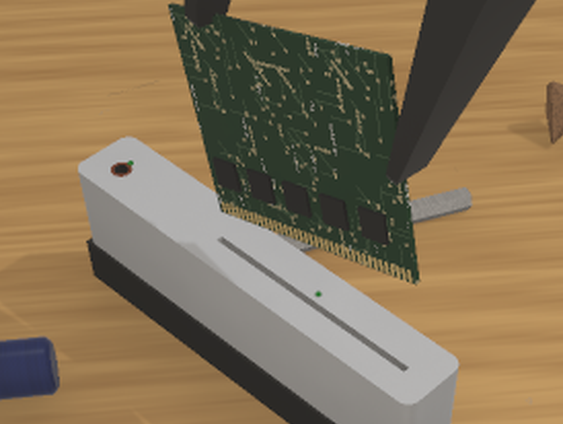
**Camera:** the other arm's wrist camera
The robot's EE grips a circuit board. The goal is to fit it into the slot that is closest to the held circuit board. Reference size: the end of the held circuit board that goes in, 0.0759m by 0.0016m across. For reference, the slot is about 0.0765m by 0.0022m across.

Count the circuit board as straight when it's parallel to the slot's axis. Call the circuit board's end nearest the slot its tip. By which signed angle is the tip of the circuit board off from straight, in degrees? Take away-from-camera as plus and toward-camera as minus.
-11°

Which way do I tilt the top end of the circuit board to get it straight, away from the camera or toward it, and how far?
Toward the camera, 11 degrees

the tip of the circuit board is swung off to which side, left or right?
right

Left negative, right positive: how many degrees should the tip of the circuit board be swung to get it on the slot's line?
-10°

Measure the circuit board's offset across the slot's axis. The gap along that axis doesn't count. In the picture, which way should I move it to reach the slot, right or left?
left
